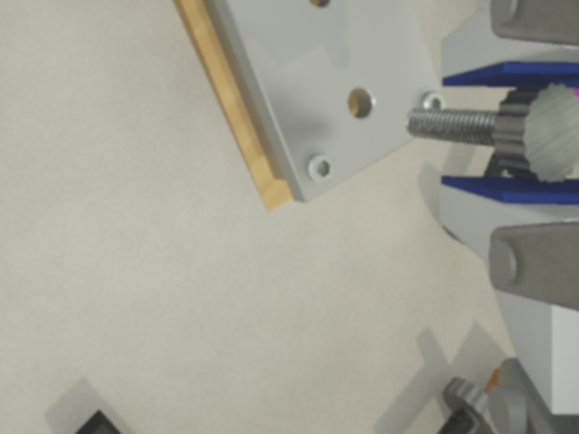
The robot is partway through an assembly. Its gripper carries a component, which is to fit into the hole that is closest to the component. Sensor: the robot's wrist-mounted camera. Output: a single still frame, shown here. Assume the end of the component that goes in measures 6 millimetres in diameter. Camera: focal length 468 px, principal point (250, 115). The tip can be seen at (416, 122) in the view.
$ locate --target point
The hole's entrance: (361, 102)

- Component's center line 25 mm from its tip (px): (546, 133)
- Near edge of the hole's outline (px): (349, 103)
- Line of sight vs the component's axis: 45°
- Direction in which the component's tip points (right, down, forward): [-0.43, -0.05, 0.90]
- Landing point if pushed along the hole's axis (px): (363, 125)
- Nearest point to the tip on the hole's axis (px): (414, 96)
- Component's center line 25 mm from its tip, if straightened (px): (546, 115)
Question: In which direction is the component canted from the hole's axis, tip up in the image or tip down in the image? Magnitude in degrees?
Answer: Up, 6°
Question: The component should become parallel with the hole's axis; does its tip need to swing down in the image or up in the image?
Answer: Down
